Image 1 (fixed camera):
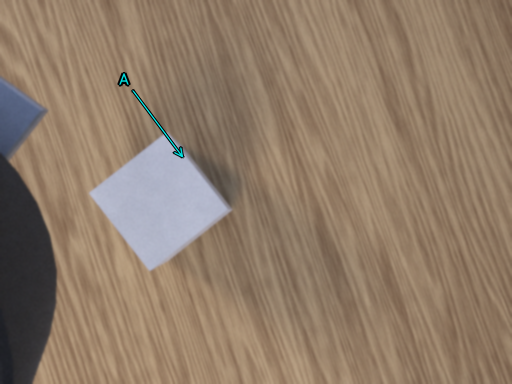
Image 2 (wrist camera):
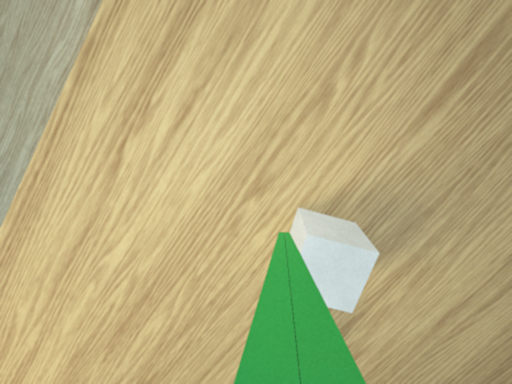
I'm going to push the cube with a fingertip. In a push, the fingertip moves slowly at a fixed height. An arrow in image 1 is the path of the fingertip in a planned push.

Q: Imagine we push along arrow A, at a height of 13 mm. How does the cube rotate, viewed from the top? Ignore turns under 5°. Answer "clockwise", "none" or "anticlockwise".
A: clockwise
